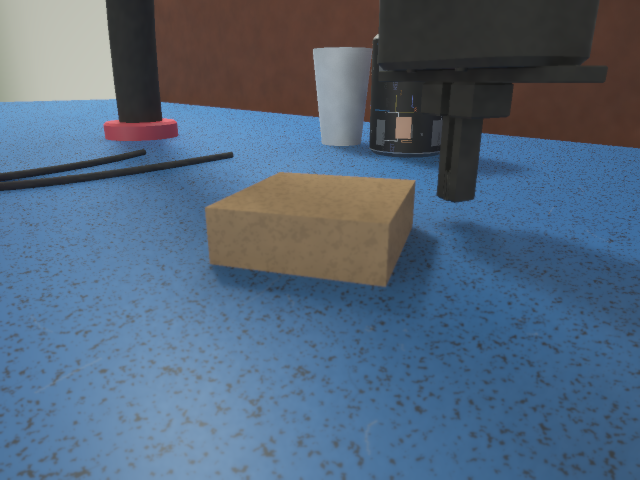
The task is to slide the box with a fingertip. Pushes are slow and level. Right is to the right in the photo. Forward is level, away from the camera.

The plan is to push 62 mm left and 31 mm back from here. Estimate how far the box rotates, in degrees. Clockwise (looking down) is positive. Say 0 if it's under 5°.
0
